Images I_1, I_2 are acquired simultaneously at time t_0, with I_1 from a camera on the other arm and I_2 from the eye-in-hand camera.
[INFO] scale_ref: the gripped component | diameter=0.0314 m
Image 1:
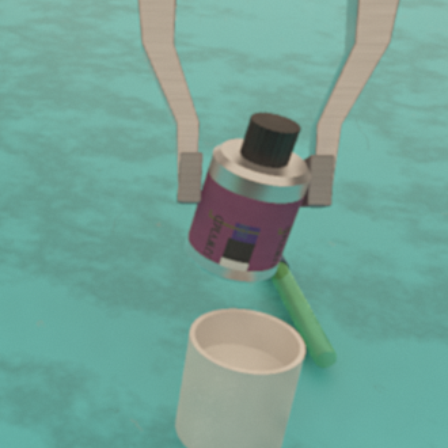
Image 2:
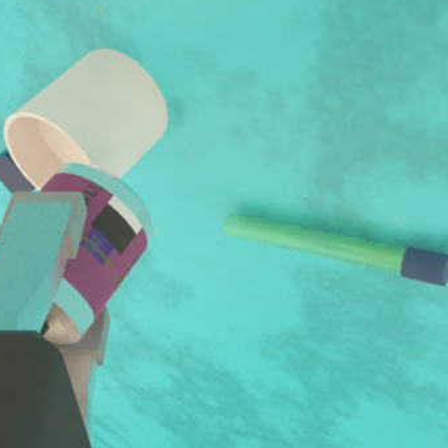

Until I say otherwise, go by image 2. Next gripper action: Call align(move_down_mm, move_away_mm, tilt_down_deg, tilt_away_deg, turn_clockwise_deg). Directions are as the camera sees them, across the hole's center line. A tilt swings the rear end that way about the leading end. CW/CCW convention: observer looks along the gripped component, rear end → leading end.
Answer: align(-19.0, 25.2, -5, -5, 0)
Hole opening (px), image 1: (246, 339)
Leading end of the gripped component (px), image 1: (228, 261)
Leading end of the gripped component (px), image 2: (109, 201)
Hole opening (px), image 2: (51, 163)
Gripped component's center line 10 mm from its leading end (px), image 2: (89, 227)
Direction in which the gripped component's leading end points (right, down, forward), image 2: [0.47, -0.76, 0.46]
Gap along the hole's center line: 11 mm
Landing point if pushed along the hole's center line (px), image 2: (131, 178)
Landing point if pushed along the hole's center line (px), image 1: (224, 287)
